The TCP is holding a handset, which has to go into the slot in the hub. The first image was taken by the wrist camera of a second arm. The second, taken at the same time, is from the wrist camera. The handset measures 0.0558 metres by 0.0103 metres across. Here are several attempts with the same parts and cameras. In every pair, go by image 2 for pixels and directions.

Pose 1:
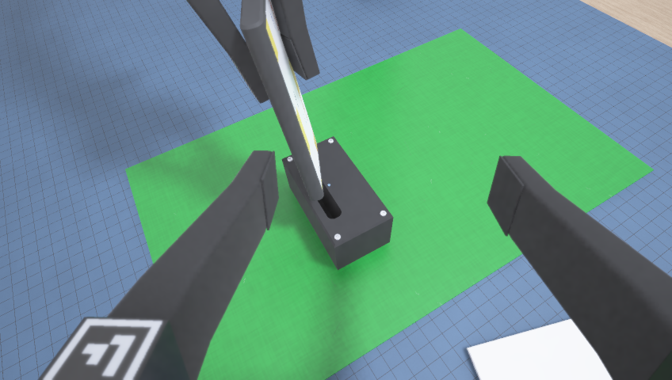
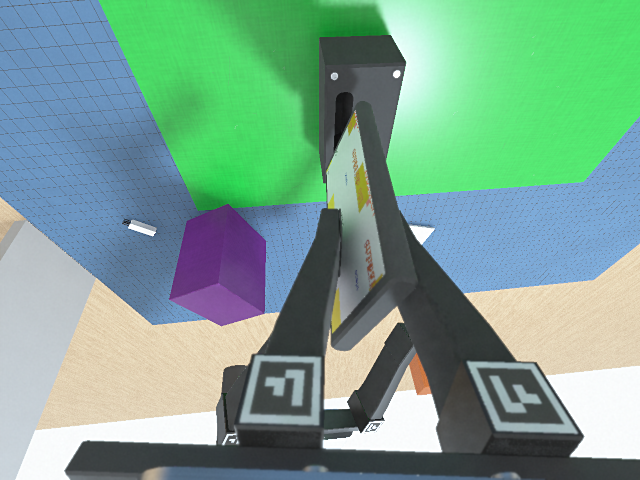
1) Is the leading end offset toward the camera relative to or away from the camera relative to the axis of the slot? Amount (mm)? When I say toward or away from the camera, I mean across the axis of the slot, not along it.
5.0 mm toward
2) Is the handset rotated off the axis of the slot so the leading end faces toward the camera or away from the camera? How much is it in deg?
6° away
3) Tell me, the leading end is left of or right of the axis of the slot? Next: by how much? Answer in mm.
1.5 mm right
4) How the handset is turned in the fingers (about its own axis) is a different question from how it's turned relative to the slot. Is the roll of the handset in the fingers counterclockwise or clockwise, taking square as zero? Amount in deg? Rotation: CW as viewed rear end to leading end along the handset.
21° clockwise
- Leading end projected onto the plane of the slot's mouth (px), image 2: (343, 125)

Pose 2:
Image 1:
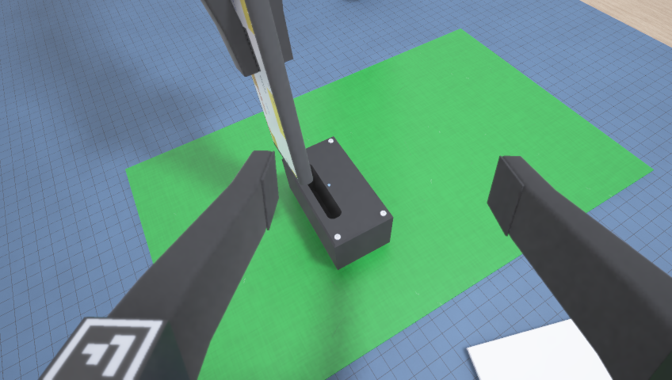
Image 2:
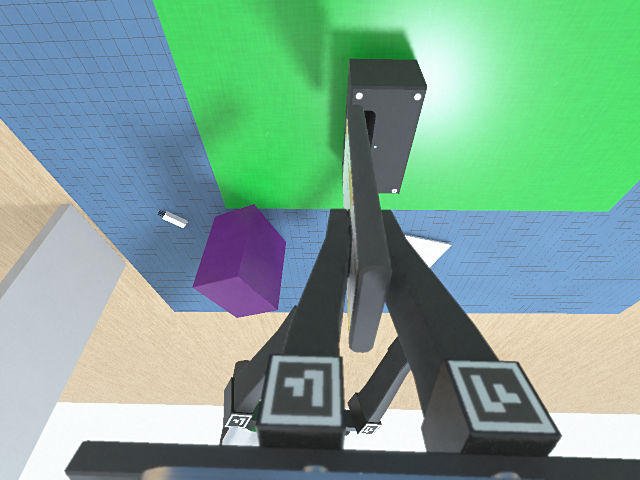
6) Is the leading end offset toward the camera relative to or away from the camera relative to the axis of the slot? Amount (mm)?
18.1 mm toward
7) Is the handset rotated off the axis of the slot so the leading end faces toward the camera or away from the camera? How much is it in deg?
7° away
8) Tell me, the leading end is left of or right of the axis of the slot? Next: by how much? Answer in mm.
7.9 mm left
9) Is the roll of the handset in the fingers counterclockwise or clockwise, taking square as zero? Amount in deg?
0°
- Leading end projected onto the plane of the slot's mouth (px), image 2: (351, 126)

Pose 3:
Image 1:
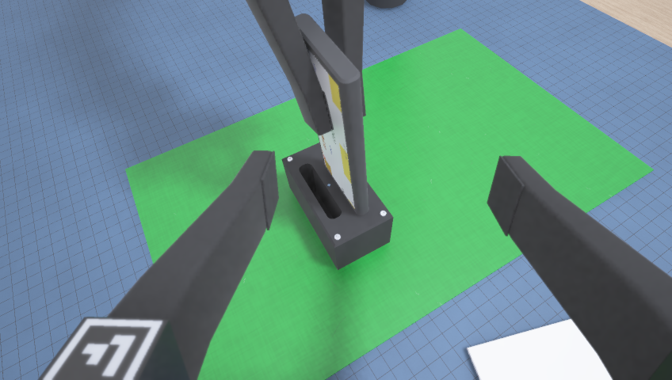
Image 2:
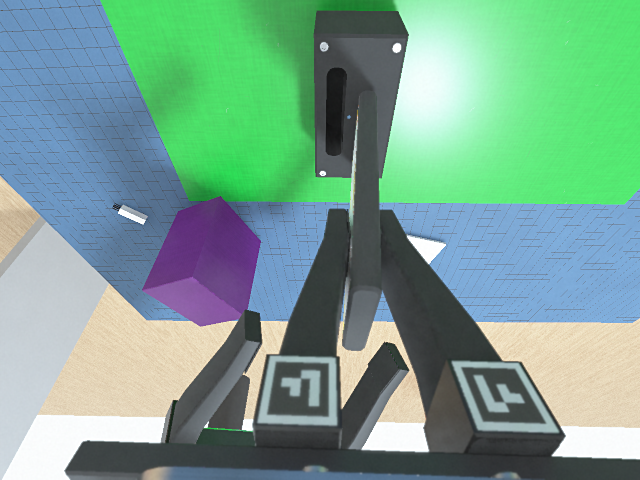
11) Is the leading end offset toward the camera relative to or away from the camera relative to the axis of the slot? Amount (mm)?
11.9 mm away
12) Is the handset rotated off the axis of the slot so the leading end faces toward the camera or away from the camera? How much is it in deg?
1° toward
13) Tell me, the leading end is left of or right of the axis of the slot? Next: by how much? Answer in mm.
16.9 mm right
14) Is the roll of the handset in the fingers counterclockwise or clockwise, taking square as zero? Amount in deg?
0°
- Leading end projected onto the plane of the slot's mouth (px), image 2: (363, 131)

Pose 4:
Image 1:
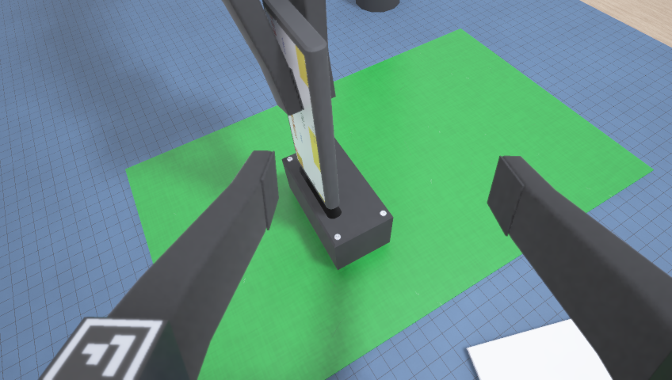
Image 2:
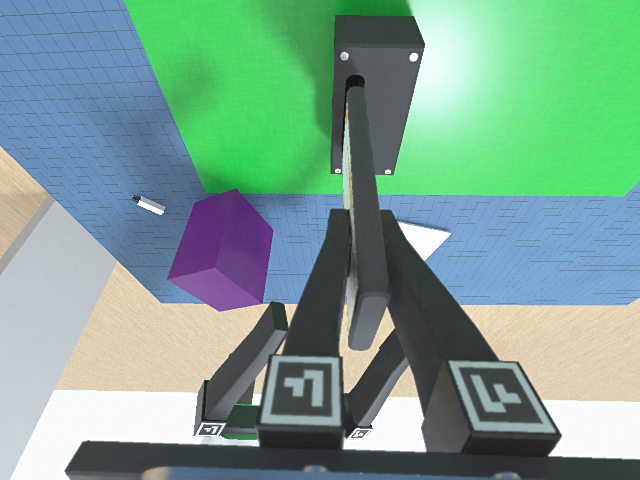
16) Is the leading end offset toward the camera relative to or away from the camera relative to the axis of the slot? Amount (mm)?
0.2 mm toward
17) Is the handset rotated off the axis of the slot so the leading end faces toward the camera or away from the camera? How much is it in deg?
0°
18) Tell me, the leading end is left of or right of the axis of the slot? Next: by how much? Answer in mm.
0.0 mm
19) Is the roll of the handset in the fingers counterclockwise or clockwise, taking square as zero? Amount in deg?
0°
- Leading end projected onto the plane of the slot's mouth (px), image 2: (351, 118)
